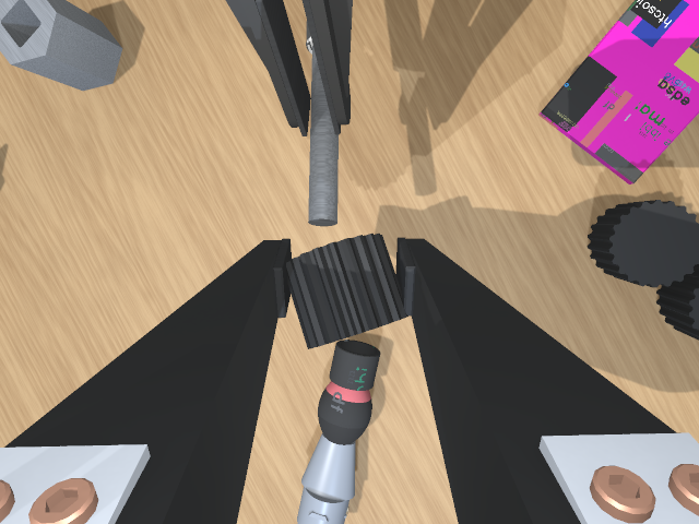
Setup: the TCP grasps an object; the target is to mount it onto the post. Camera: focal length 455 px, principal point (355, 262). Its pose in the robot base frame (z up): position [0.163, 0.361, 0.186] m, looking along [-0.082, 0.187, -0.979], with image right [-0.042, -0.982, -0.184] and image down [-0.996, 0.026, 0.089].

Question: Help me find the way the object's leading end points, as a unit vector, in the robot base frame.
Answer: [0.94, 0.30, -0.14]

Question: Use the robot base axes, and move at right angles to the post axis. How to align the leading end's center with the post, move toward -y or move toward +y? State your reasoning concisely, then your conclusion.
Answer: Move to the right ≈ -2.9 mm, along [-0.06, -0.97, -0.24]
Move away from the viewer ≈ -3.5 mm, along [-0.24, 0.25, -0.94]
y: -2.9 × -0.97 + -3.5 × 0.25 = 1.9 mm
Final answer: +y

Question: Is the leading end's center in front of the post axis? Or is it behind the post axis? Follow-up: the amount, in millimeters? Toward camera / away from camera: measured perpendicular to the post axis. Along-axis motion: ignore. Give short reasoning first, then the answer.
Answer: Leading end at (333, 251), post at (322, 222)
Gap along the axis ≈ 7.2 mm
Pushed straight on, it lands at (333, 226)
Its miss has a component of 3.1 px away from the viewer
Scale that way ≈ 0.9 px/mm
Offset = 3.1 / 0.9 = 3.4 mm
Final answer: Behind, 3.4 mm

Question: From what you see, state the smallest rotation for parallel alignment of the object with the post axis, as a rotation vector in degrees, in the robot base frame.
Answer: [-4, 6, -17]

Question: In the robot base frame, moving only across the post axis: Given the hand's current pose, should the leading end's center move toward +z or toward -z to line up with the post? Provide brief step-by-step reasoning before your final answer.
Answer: Move to the right ≈ -2.9 mm, along [-0.06, -0.97, -0.24]
Move away from the viewer ≈ -3.5 mm, along [-0.24, 0.25, -0.94]
z: -2.9 × -0.24 + -3.5 × -0.94 = 4.0 mm
Final answer: +z

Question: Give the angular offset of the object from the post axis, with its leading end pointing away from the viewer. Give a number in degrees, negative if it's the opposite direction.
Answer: -1

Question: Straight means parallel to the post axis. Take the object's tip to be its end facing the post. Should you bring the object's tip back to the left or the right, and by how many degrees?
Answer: The right, 18°

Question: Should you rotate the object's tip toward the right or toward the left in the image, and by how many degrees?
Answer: Toward the right, 18°
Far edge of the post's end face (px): (323, 226)
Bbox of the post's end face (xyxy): [308, 219, 337, 226]
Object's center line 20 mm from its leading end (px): (355, 321)
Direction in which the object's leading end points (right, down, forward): [-0.31, -0.94, 0.12]
